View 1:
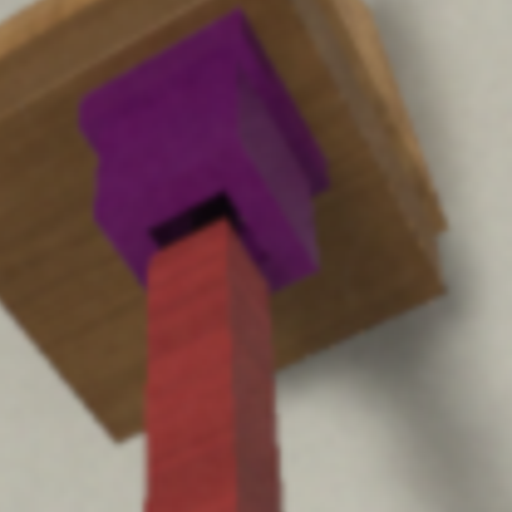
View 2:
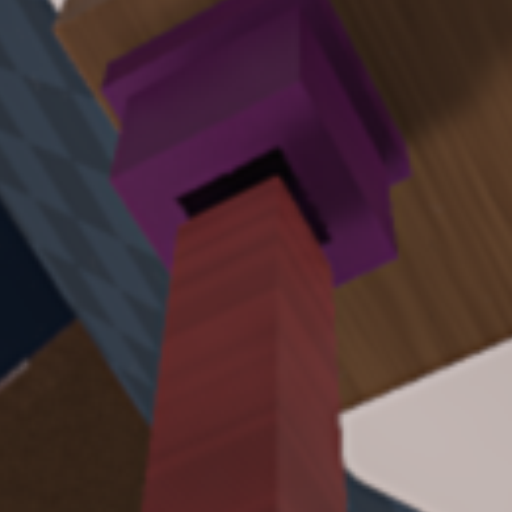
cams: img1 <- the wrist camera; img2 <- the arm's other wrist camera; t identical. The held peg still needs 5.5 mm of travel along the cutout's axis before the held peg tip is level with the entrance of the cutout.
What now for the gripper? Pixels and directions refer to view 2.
It's lined up and straight, so slide it straight in.
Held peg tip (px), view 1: (208, 271)
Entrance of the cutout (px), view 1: (208, 245)
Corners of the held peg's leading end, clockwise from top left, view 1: (149, 258), (225, 219), (267, 284), (193, 321)
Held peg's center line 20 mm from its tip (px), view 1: (211, 379)
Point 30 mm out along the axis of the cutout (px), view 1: (211, 405)
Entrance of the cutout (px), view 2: (255, 219)
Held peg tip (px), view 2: (254, 247)
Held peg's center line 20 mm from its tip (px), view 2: (251, 365)
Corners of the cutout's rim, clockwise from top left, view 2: (176, 198), (278, 146), (333, 240), (233, 288)
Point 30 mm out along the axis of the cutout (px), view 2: (249, 398)
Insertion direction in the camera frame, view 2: [0.03, -0.57, 0.82]
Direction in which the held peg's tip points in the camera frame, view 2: [0.02, -0.57, 0.82]
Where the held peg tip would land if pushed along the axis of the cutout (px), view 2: (255, 219)
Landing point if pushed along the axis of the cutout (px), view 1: (208, 245)
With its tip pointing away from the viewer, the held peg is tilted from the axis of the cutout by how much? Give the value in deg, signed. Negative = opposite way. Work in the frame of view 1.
0
